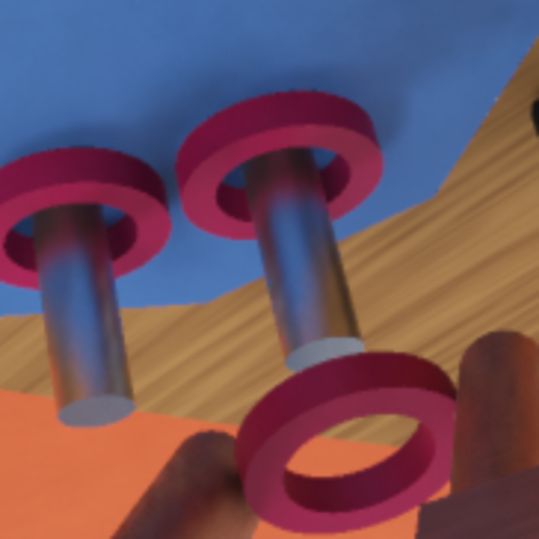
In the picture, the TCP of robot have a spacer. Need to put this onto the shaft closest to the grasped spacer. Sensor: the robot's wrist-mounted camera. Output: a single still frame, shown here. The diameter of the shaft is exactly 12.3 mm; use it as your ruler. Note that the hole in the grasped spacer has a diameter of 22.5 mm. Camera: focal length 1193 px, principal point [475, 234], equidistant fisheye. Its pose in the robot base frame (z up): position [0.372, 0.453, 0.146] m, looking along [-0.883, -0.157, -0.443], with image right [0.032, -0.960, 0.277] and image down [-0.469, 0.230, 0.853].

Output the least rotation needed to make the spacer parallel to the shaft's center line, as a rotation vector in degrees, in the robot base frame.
[-4, -17, 0]
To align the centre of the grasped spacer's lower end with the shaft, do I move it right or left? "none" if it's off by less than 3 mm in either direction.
none
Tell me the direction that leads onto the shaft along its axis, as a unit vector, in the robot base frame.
[0.00, 0.00, -1.00]
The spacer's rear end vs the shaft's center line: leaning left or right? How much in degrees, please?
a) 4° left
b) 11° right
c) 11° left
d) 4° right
d
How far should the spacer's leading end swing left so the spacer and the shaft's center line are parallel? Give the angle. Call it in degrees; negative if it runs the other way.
-4
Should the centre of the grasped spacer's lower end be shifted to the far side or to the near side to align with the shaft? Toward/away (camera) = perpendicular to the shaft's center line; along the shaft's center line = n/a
far side
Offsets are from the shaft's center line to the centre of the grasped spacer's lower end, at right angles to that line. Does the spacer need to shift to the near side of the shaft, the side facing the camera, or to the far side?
far
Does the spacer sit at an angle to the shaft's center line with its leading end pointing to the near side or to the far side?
far side
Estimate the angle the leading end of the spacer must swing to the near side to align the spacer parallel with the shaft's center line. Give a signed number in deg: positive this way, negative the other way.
17
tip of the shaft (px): [324, 355]
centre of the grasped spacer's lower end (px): [347, 429]
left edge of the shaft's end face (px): [285, 365]
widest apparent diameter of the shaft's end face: 81 px
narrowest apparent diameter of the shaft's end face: 31 px
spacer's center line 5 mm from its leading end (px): [356, 456]
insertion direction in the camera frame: [-0.28, -0.85, 0.44]
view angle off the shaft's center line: 67°
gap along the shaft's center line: 13.0 mm
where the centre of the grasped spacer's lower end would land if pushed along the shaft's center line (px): [326, 348]
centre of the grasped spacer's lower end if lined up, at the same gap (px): [345, 435]
